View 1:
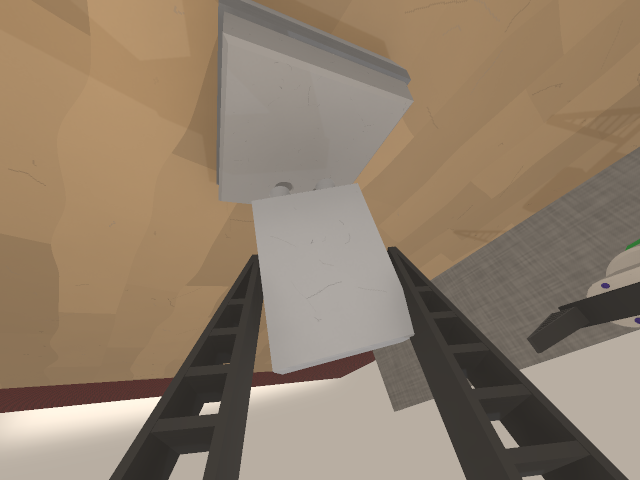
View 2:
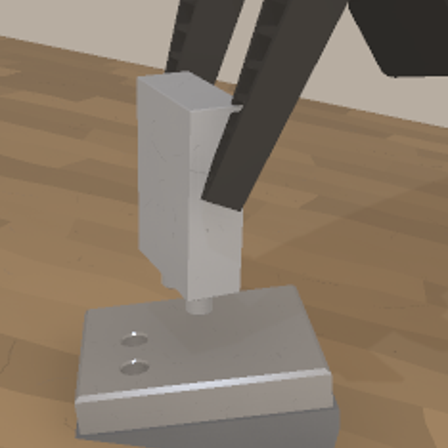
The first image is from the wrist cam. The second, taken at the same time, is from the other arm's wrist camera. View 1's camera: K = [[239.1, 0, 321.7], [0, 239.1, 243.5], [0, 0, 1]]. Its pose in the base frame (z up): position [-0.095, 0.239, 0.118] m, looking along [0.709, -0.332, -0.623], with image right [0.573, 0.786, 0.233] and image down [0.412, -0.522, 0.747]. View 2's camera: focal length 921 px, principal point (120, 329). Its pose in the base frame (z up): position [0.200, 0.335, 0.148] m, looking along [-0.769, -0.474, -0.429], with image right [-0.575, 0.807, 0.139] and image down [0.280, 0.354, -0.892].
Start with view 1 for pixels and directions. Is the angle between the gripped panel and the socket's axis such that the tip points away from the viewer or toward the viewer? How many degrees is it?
away, 5 deg
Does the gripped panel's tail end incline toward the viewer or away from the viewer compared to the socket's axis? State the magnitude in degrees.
toward, 5 deg
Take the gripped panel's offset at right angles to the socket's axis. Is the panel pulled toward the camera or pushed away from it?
pulled
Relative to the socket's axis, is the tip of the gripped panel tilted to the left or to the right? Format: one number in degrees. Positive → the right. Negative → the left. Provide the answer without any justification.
-6
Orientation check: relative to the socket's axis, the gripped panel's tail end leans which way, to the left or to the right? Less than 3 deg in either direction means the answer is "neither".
right
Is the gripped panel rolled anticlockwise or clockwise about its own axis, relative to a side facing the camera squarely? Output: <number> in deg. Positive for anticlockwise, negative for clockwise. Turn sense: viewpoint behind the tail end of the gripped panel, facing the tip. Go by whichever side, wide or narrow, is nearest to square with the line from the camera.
-8
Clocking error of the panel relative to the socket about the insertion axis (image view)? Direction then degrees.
CCW 20 deg
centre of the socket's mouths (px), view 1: (302, 190)
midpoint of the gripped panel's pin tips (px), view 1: (302, 188)
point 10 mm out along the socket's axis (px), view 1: (304, 206)
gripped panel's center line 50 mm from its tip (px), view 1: (333, 302)
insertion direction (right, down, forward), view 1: [-0.14, -0.90, 0.41]
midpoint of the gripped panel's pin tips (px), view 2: (186, 296)
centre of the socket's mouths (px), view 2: (134, 353)
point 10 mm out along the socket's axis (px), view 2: (130, 324)
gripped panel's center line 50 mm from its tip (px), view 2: (188, 143)
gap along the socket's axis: 14 mm
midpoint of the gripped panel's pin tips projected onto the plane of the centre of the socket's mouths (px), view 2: (191, 336)
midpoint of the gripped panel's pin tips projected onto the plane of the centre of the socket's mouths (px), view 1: (299, 163)
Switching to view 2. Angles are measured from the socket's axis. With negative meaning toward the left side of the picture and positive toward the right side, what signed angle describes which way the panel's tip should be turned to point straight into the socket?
+7°
